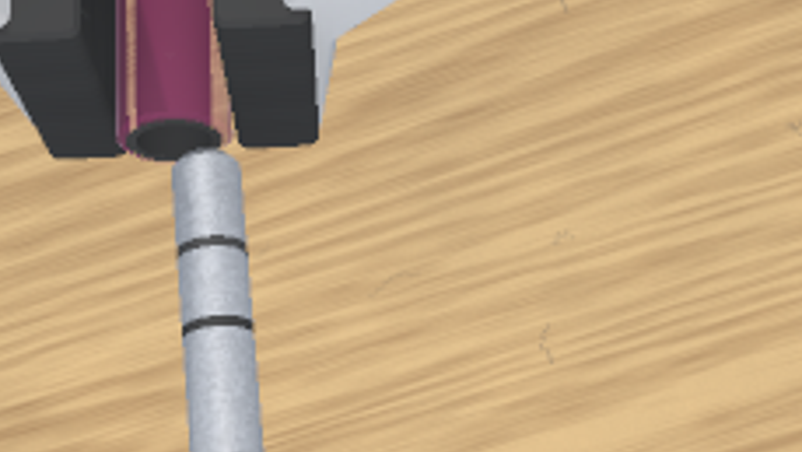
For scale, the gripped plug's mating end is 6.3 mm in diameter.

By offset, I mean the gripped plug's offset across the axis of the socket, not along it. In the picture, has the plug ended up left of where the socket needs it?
No
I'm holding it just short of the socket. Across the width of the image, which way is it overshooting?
To the right.
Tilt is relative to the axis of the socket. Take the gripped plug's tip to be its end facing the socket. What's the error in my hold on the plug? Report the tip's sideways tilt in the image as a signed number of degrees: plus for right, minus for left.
-3°
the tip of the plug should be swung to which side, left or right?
right
